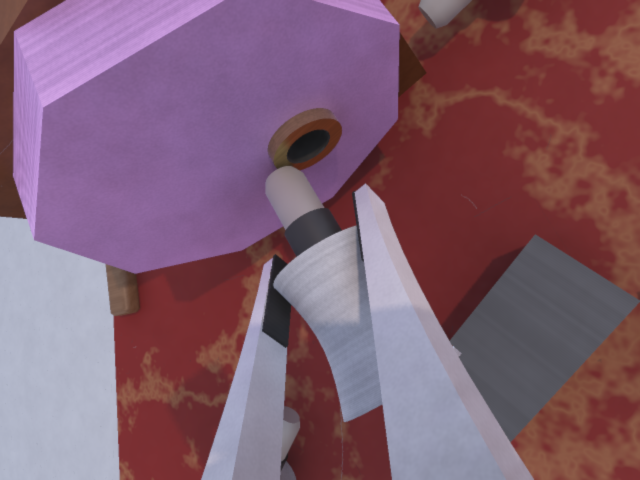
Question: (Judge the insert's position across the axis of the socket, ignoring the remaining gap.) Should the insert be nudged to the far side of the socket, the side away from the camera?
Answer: No
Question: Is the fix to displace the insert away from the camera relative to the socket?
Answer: No
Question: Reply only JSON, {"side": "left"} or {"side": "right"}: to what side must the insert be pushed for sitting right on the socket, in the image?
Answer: {"side": "right"}
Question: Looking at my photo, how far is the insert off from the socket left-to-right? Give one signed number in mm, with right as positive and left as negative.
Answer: -13.6 mm
